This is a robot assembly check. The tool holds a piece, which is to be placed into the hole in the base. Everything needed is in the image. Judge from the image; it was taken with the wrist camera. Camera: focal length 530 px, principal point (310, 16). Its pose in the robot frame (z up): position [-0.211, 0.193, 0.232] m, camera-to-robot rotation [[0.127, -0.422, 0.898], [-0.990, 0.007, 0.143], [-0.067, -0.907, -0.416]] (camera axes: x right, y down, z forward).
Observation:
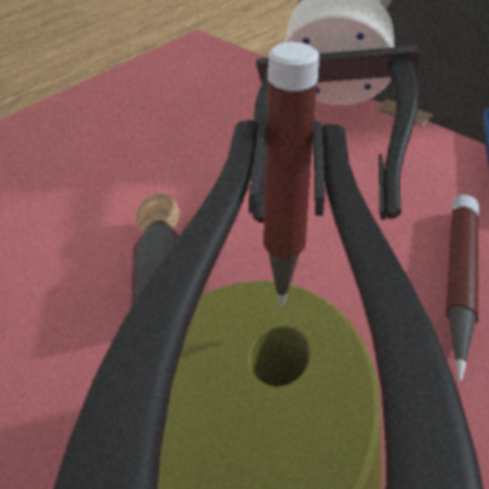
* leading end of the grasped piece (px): (281, 306)
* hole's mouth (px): (279, 354)
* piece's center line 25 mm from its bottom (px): (284, 250)
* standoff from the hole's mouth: 11 mm
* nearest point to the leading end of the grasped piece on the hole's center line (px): (276, 333)
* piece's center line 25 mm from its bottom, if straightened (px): (274, 254)
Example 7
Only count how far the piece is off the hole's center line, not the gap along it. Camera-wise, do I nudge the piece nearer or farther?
nearer
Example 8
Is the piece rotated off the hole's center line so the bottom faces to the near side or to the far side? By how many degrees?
near side, 3°
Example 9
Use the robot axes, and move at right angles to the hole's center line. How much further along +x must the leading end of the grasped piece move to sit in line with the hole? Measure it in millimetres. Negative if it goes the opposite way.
-10
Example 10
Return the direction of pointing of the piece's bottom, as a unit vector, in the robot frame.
[-0.09, 0.11, -0.99]
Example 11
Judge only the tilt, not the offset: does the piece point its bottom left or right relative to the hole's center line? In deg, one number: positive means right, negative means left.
-8
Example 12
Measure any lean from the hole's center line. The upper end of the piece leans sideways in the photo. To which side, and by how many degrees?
Right, 8°
